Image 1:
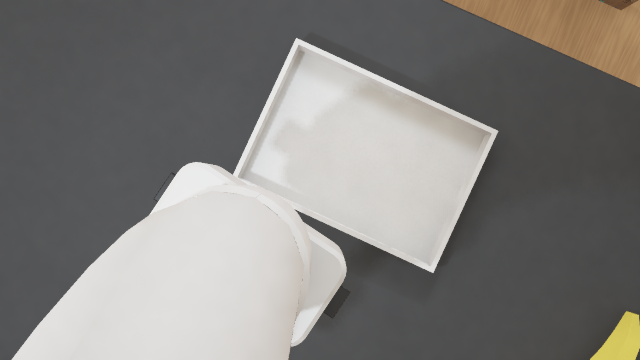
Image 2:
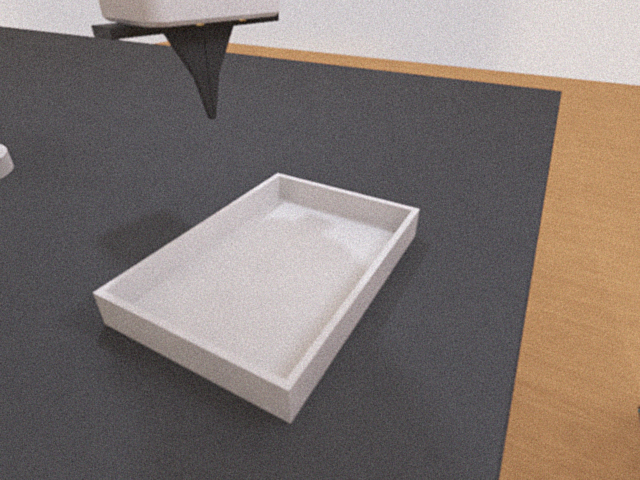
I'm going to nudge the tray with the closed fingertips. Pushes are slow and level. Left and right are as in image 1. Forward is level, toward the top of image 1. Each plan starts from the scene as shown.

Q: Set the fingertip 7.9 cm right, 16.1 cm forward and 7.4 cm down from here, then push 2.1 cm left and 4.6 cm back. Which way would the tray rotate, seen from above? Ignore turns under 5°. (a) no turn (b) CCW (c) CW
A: b

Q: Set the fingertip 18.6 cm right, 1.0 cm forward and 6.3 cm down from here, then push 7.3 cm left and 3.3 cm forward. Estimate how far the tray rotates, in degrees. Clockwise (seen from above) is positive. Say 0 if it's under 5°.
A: 0

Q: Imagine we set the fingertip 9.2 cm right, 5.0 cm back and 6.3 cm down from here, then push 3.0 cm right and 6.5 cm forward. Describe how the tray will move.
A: It slides, and turns counterclockwise by about 15° (seen from above).

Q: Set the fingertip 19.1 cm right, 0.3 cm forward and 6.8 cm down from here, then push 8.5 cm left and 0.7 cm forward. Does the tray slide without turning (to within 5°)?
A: No

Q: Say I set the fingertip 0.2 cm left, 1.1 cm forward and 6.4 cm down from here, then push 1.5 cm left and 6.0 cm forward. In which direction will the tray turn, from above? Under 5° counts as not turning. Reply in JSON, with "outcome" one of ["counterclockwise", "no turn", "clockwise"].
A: {"outcome": "clockwise"}

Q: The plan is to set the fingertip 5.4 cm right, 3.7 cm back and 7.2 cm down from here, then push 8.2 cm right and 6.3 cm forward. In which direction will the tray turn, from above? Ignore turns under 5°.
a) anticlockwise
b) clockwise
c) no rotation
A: a
